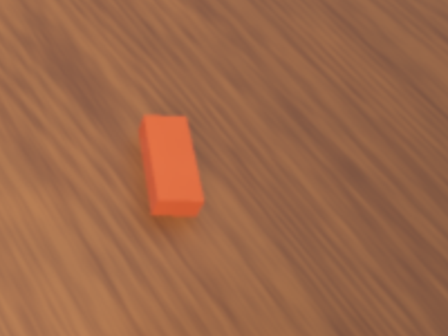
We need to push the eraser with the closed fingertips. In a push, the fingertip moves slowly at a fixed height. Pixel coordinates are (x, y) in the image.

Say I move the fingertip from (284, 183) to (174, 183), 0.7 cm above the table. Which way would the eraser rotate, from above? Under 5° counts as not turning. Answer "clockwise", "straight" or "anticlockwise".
clockwise
